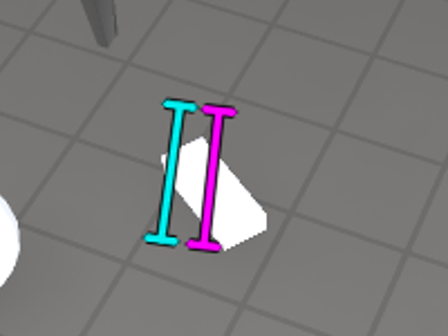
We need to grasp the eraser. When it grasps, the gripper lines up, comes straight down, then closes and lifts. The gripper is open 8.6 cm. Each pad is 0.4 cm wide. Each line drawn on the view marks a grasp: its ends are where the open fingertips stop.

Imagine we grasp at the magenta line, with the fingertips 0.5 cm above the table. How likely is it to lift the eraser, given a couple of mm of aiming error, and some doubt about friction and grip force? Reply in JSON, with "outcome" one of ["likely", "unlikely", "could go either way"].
{"outcome": "likely"}
